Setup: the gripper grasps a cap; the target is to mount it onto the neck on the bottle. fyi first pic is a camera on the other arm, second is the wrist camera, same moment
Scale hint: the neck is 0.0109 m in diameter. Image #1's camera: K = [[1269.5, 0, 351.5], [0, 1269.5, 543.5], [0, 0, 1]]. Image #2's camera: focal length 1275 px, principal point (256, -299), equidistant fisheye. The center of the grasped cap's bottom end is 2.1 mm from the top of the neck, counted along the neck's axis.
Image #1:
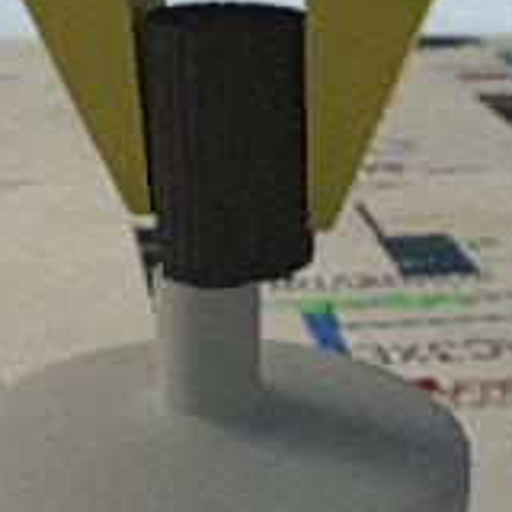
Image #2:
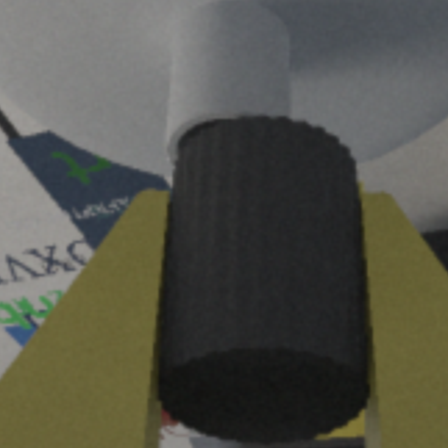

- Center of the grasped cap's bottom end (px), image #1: (236, 254)
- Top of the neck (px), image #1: (206, 270)
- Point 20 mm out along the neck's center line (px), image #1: (200, 64)
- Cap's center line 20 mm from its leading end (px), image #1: (232, 43)
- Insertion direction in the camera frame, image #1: [-0.03, 0.85, 0.53]
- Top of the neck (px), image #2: (227, 152)
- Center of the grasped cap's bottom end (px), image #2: (265, 174)
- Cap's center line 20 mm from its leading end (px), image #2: (263, 373)
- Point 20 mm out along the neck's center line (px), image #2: (220, 345)
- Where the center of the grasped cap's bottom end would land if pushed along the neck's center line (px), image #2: (265, 156)
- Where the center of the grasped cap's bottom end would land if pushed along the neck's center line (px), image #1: (236, 274)

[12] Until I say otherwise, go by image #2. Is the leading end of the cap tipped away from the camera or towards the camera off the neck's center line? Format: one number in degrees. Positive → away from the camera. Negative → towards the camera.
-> 0

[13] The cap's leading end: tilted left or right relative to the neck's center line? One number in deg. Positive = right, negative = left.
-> 0

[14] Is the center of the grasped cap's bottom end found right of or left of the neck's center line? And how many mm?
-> Right, 3.2 mm

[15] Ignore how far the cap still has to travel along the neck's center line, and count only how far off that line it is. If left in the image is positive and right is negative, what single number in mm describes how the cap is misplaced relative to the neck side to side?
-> -3.2 mm

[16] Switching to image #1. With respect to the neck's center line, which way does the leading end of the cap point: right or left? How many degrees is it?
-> 0°

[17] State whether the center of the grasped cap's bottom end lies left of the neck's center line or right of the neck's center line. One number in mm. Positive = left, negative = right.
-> -3.0

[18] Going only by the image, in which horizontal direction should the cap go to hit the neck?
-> Leftward
